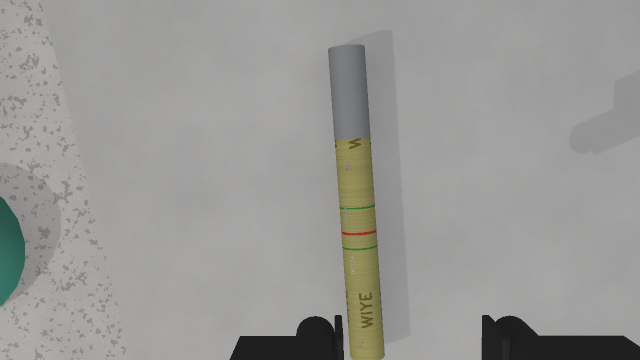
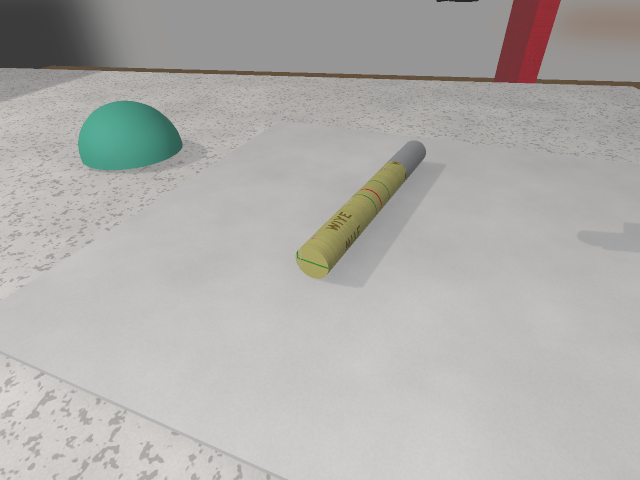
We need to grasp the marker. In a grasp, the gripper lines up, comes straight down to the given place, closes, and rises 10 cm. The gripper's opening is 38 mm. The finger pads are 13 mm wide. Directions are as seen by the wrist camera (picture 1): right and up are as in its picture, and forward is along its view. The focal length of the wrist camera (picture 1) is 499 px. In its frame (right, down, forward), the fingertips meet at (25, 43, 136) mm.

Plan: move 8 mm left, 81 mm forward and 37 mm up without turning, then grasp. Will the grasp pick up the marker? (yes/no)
no
